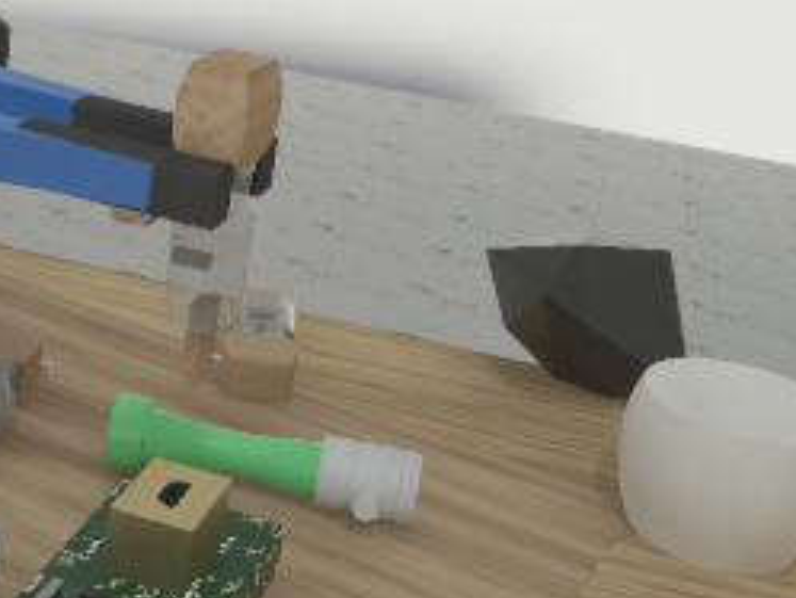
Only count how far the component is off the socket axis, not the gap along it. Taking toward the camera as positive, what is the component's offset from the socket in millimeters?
-4.0 mm
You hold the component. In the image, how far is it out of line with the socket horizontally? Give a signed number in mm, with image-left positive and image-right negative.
-1.0 mm
